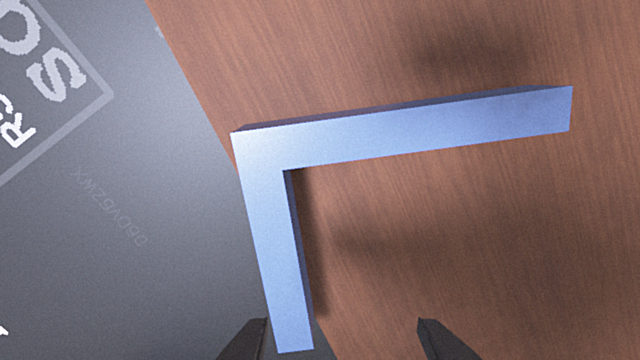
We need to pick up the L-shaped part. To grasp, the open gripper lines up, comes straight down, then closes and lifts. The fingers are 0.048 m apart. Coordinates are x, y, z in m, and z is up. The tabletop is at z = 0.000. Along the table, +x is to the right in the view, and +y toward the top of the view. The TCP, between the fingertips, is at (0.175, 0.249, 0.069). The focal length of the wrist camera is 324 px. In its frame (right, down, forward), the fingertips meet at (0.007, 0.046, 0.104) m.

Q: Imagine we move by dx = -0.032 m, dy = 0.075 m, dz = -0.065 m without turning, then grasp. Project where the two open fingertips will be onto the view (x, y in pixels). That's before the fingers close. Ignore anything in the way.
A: (207, 80) and (315, 82)

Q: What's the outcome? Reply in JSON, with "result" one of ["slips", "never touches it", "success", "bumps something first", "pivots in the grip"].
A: {"result": "never touches it"}

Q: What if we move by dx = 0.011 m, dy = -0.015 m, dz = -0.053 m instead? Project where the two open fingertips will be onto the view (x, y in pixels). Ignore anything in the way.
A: (306, 270) and (403, 271)

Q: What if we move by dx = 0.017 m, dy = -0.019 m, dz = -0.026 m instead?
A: (320, 315) and (435, 316)

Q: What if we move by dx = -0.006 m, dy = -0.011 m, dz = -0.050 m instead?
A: (269, 268) and (370, 269)
